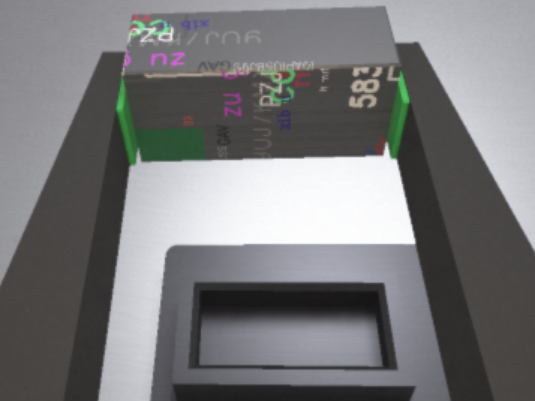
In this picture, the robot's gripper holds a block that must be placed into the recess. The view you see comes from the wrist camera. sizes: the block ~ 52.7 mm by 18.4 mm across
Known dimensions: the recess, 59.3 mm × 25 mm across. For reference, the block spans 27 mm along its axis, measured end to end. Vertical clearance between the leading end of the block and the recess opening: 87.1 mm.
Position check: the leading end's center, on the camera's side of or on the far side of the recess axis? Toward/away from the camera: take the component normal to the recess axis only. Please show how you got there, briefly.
Leading end at (260, 129), recess at (290, 323)
Gap along the axis ≈ 87.1 mm
Pushed straight in, it lands at (262, 307)
Its miss has a component of 14.6 px away from the camera
Scale that way ≈ 2.94 px/mm
Offset = 14.6 / 2.94 = 5.0 mm
=> far side
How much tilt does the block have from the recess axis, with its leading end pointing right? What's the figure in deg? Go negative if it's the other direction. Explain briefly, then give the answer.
Leading end at (260, 129)
20 mm back along its center line: (259, 64)
If it were straight, that would be at (259, 64)
The difference has a component of 0.0 px left
At about 4.86 px/mm, that's 0.0 / 4.86 = 0.0 mm
Its back end leans asin(0.0 / 20) = 0° that way
=> 0
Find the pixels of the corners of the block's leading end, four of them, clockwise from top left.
(150, 105), (368, 99), (380, 156), (144, 161)
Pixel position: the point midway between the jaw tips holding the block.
(259, 72)
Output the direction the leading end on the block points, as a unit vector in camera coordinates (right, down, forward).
[0.05, 0.70, 0.72]
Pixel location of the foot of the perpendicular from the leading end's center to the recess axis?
(300, 147)
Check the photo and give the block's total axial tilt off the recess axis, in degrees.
0
